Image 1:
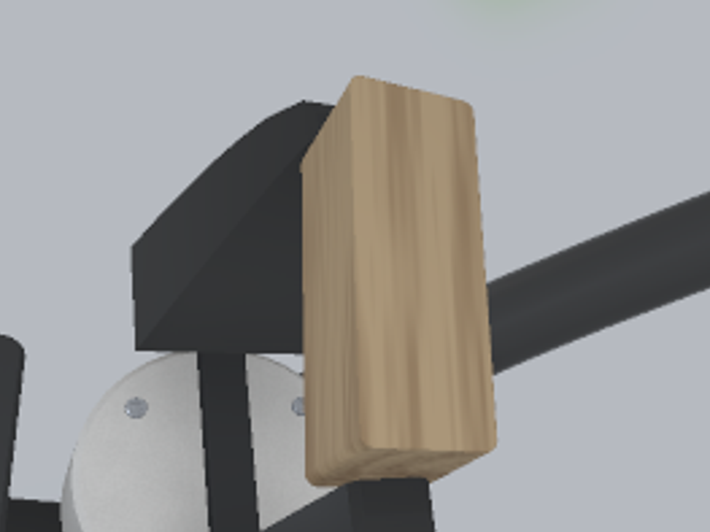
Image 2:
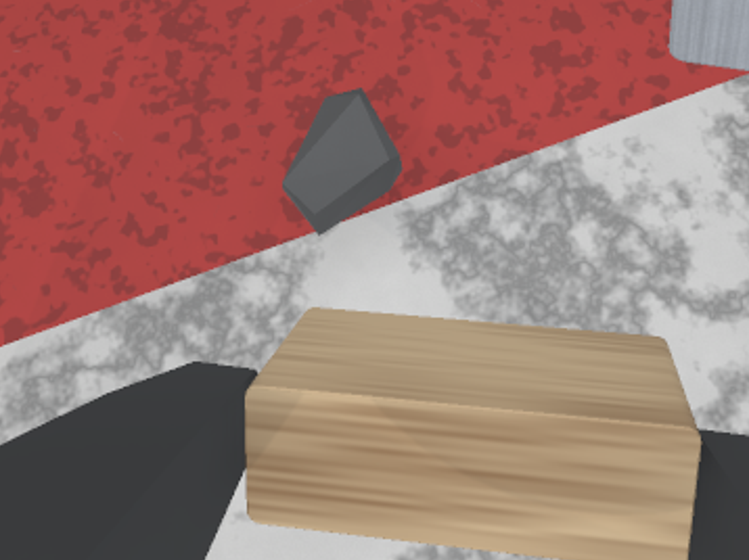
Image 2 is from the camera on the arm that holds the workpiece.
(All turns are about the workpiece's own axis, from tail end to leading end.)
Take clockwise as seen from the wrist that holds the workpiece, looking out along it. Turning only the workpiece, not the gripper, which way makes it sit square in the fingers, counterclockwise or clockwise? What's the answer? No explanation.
Clockwise
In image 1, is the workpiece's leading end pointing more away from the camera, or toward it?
Toward
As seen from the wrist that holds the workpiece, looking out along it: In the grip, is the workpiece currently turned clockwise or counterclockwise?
Counterclockwise
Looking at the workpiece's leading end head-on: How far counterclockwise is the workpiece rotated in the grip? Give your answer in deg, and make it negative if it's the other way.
-4
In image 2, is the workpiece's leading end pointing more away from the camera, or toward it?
Away
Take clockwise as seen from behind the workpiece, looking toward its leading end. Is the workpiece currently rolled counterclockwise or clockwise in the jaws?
Counterclockwise
